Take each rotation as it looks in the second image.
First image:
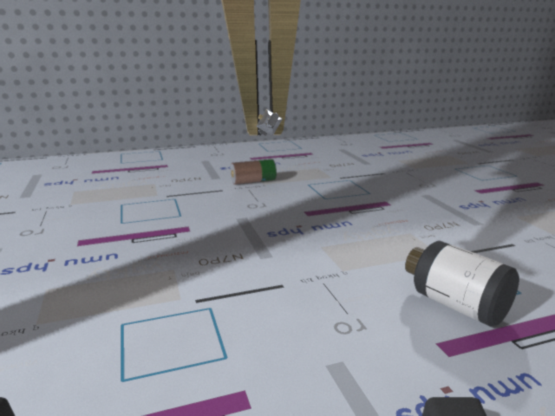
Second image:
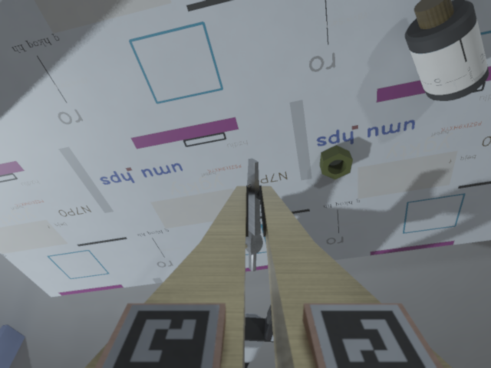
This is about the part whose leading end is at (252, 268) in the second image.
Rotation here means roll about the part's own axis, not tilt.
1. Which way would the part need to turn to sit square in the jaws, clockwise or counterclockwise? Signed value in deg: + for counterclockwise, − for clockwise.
-32
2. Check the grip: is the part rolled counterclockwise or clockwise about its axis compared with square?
Counterclockwise
